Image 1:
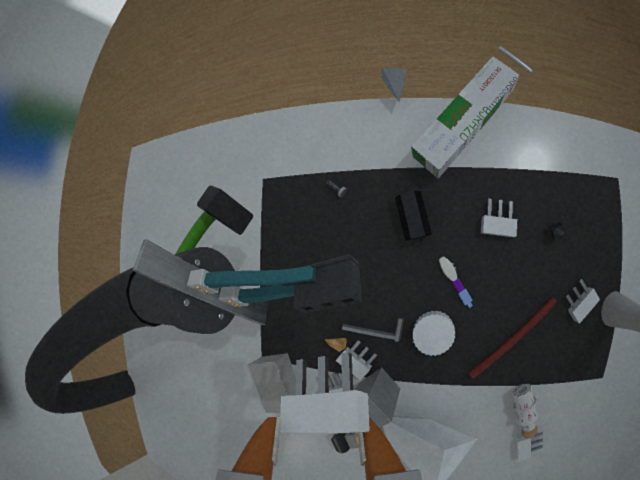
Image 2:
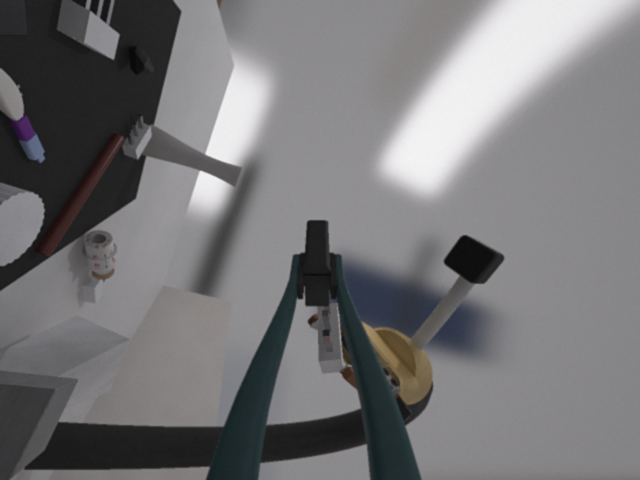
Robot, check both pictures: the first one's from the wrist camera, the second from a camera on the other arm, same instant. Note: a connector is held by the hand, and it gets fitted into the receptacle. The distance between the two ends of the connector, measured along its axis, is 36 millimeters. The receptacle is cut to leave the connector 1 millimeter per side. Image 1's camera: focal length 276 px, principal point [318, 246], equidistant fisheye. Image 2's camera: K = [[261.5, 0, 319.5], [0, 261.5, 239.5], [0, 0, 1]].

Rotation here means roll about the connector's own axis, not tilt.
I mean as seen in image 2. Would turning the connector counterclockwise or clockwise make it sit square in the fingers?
Counterclockwise

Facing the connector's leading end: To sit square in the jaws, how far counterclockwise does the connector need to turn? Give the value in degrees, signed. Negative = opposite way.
30

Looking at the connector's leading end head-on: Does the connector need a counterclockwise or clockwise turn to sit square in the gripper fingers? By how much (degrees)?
30° counterclockwise

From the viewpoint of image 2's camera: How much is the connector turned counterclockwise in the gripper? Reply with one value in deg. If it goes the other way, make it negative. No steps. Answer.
-30
